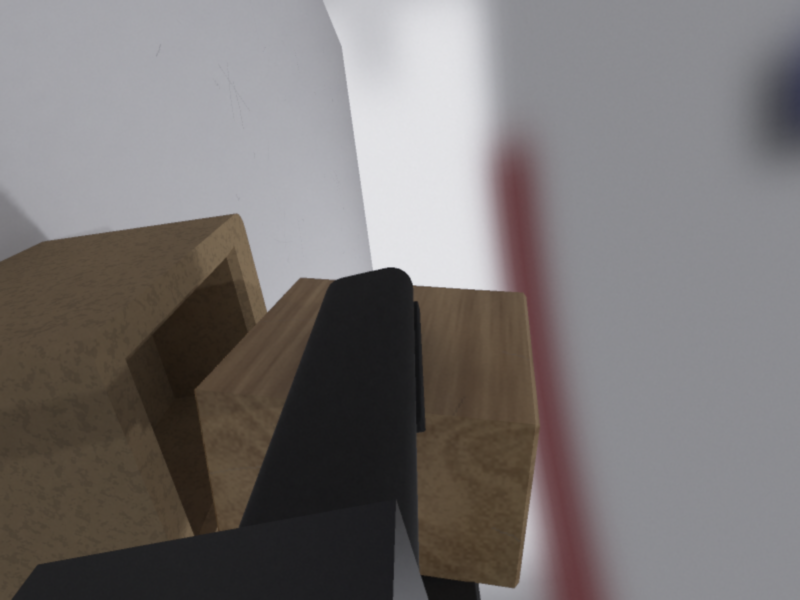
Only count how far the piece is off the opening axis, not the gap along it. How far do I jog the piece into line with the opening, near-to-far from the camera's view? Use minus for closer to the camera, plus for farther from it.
+5 mm
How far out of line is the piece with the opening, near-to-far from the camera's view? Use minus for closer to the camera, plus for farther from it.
-5 mm
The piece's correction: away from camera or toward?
Away from the camera.
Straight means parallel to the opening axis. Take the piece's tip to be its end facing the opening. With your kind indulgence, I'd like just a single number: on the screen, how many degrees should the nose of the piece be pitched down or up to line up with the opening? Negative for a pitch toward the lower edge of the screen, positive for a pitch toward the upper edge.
-12°
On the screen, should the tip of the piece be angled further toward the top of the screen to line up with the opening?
No
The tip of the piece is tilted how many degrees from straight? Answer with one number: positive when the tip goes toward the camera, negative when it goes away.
-4°
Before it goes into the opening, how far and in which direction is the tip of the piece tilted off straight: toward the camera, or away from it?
4° away from the camera
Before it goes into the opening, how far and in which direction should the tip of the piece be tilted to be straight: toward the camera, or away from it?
4° toward the camera
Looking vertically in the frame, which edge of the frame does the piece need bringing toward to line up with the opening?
The top edge
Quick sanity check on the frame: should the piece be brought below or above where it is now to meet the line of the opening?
Above
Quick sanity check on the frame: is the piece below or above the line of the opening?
Below
